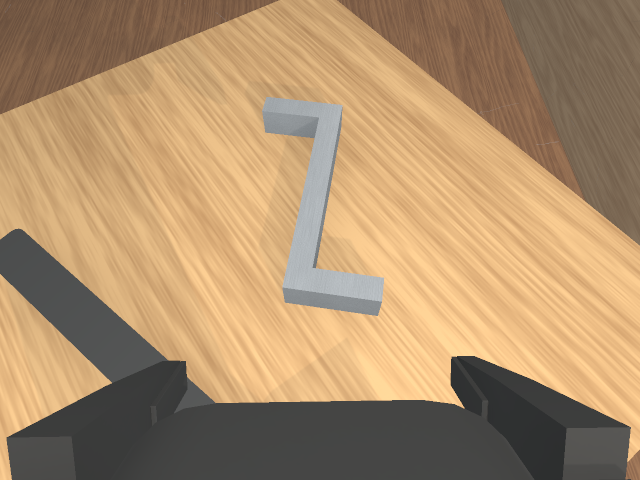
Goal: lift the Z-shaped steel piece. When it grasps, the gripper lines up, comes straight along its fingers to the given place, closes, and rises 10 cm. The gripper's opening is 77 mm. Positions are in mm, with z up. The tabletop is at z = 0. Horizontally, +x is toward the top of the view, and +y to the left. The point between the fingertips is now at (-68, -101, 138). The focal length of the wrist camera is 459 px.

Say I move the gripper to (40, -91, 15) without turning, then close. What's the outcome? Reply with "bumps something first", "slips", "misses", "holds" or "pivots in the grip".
pivots in the grip
